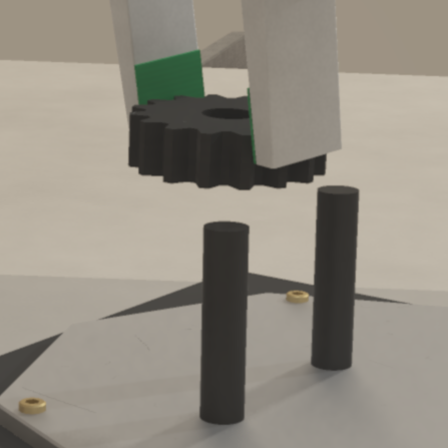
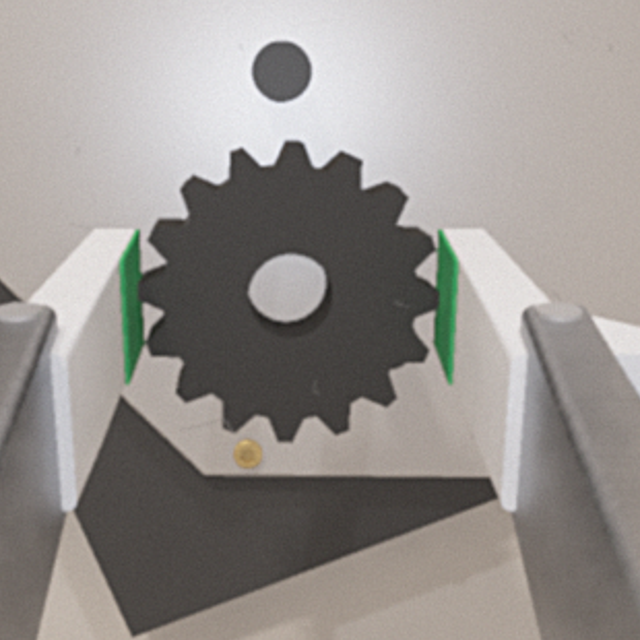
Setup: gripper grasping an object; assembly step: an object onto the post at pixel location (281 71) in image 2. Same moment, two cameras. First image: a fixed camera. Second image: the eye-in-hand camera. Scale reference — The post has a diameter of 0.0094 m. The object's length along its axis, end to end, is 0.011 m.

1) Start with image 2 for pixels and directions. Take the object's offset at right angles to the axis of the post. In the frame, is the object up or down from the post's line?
It's down from the line in the frame.
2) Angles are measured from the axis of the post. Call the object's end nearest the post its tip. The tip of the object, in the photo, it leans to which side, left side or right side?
left
